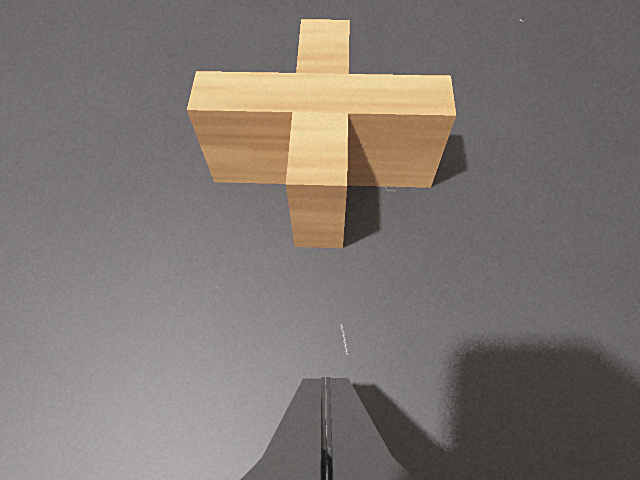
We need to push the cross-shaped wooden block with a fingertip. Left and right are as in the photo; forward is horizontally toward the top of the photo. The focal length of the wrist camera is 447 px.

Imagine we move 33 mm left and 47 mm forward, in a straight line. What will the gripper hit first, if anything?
Nothing

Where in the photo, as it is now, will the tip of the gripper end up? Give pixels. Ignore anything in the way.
(201, 228)

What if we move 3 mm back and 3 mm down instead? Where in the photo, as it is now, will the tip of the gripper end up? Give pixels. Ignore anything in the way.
(326, 429)

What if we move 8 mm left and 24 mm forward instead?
(291, 309)

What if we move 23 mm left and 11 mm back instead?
(214, 474)

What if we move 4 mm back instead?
(326, 435)

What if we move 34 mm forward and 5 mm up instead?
(325, 262)

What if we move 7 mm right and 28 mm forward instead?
(353, 292)
